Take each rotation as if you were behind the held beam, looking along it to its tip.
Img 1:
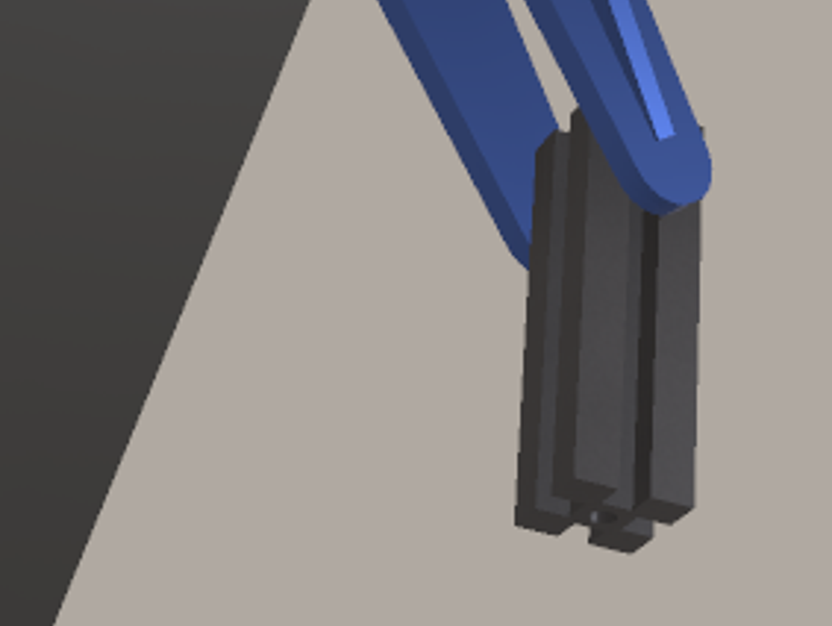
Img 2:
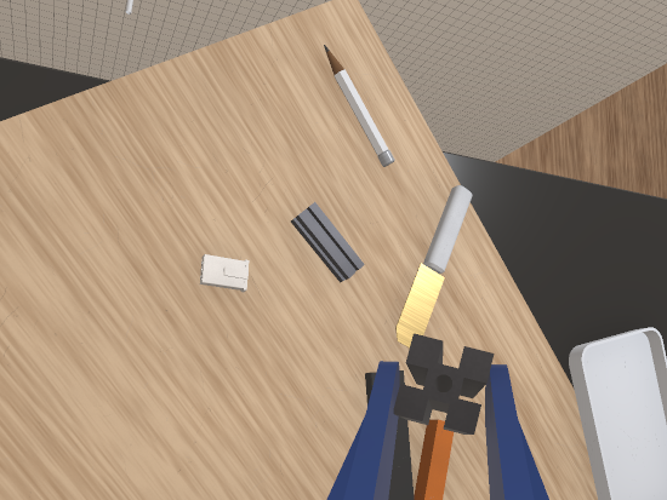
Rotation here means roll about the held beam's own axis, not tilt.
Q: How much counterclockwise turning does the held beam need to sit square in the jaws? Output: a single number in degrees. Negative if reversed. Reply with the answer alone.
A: 13
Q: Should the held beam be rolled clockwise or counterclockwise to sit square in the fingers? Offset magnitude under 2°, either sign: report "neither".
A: counterclockwise
